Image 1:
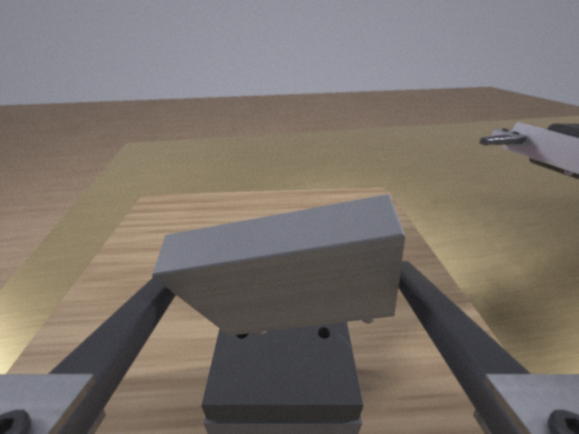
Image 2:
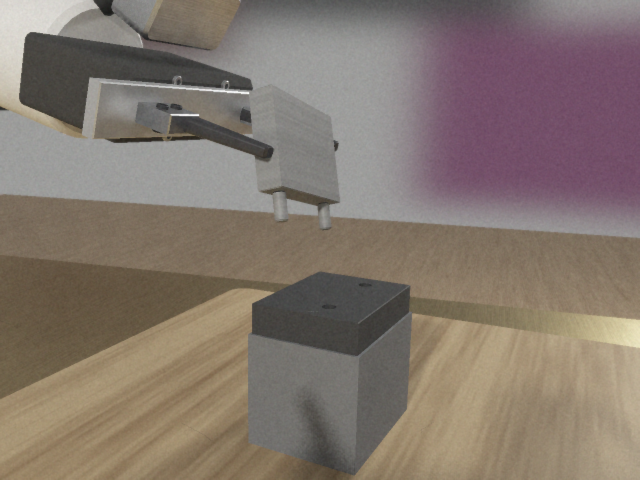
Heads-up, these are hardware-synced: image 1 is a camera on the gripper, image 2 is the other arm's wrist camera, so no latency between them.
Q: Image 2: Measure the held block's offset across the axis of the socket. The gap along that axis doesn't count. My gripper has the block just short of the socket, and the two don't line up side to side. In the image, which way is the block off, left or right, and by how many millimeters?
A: Left, 19 mm
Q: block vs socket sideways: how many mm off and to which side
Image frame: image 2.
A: 19 mm, left
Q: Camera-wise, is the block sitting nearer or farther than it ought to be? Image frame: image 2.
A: nearer
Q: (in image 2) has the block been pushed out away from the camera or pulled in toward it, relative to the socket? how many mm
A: pulled in toward the camera, 3 mm
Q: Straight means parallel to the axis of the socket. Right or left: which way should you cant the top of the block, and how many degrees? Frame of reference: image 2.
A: Right, 7 degrees
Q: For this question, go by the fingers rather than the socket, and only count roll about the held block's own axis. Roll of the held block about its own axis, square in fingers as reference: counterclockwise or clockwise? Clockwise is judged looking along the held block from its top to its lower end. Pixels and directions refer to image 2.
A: Counterclockwise
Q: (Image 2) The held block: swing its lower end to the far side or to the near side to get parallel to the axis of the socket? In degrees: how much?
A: Far side, 19 degrees
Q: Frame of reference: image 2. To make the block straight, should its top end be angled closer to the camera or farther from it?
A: It should be angled closer to the camera.
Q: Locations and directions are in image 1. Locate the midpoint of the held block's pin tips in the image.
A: [312, 322]
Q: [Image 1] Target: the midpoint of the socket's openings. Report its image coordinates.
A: [283, 332]
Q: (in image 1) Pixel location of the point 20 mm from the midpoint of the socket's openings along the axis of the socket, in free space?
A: [282, 304]
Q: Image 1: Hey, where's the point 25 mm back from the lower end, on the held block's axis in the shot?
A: [297, 291]
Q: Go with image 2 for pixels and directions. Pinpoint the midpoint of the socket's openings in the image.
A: [348, 295]
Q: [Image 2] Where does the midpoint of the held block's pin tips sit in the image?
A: [305, 225]
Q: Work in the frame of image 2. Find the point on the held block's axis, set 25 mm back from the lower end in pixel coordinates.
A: [299, 166]
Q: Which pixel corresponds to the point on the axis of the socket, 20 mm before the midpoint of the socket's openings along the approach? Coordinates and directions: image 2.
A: [349, 249]
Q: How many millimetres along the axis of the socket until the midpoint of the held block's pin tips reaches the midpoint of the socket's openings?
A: 30 mm
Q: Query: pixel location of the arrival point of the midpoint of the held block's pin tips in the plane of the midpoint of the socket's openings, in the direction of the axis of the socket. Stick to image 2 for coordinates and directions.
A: [304, 296]
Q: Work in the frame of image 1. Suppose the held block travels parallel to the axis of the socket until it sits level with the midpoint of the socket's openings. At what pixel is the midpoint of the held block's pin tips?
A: [309, 367]
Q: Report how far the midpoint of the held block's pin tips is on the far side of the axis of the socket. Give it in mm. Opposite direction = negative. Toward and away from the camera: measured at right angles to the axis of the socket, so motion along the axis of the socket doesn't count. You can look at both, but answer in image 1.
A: -15
